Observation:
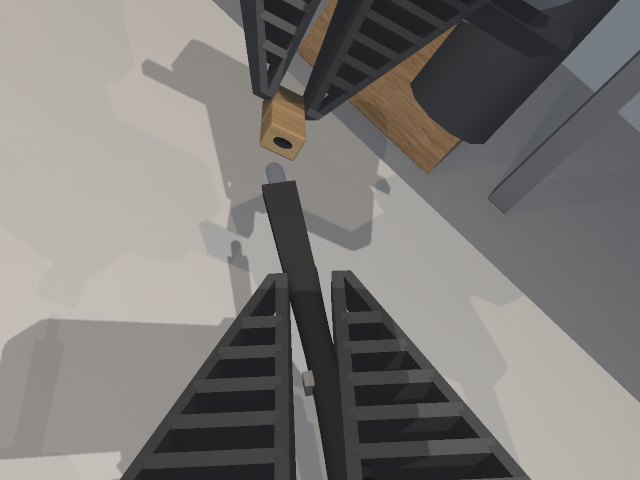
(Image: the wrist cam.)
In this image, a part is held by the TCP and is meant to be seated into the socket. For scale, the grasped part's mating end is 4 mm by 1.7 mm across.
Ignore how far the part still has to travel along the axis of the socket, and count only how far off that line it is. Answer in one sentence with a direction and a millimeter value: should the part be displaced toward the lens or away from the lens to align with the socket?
It should be displaced 3.9 mm toward the lens.
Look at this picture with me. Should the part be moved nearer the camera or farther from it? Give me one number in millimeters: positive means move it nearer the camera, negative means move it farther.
+3.9 mm
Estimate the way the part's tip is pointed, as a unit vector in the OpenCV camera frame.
[-0.19, -0.67, 0.72]
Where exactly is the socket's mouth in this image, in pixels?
(282, 143)
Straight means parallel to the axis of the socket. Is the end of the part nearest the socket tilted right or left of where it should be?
left
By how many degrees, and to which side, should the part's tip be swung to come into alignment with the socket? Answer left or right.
9 degrees, right
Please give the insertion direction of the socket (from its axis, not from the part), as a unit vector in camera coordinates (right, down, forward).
[-0.03, -0.60, 0.80]
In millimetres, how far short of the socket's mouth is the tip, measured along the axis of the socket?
2.8 mm
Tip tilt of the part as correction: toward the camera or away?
As correction, the tip should be tilted 5° away from the camera.
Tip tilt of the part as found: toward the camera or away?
As found, the tip is tilted 5° toward the camera.
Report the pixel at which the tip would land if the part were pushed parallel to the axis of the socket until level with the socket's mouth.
(273, 158)
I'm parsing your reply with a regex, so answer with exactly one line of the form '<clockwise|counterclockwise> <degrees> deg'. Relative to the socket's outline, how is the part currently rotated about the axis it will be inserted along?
counterclockwise 31 deg
